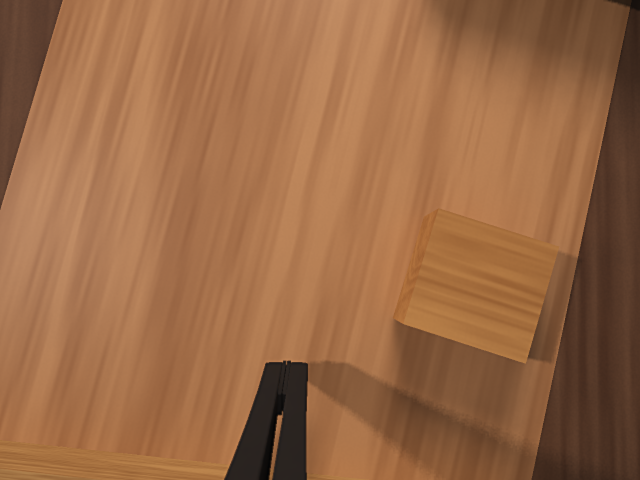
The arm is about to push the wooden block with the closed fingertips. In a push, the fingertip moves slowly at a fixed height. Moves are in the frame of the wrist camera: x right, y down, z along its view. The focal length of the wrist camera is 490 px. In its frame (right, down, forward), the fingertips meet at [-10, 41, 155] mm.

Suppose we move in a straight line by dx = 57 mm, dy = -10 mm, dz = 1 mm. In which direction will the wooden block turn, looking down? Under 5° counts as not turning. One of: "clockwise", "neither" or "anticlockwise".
anticlockwise

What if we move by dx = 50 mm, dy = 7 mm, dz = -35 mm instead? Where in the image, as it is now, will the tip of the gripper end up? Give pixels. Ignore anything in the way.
[480, 437]

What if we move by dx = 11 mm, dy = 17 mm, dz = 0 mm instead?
[322, 423]
